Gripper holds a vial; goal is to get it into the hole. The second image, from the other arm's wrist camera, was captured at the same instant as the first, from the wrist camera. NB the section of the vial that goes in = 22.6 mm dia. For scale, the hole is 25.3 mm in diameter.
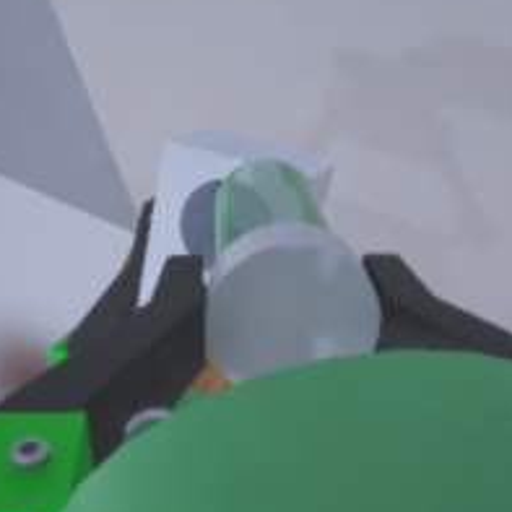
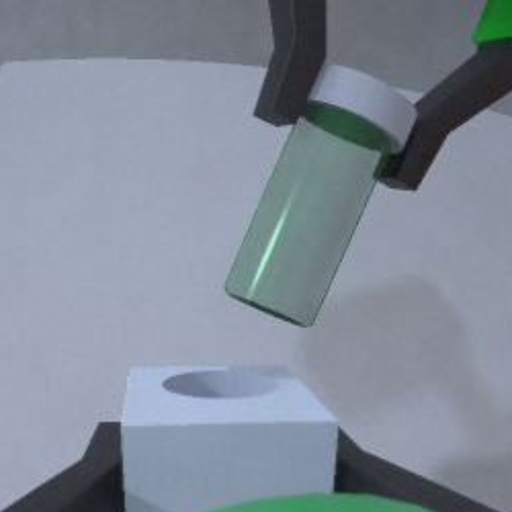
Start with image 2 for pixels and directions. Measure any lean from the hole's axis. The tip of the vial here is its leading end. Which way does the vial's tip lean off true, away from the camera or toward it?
Toward
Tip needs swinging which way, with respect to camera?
Away from the camera.
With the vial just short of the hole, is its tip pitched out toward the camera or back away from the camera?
Out toward the camera
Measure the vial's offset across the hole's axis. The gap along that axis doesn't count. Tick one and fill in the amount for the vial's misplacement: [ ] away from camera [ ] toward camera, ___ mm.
Away from camera, 13.9 mm
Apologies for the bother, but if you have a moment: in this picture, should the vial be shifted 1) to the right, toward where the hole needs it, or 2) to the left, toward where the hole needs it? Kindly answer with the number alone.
2
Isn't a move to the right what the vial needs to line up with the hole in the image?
No
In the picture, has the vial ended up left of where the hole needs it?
No
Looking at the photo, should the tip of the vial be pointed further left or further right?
It should be pointed further right.
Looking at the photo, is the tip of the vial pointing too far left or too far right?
It's pointing too far left.
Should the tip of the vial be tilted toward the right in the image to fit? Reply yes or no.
yes
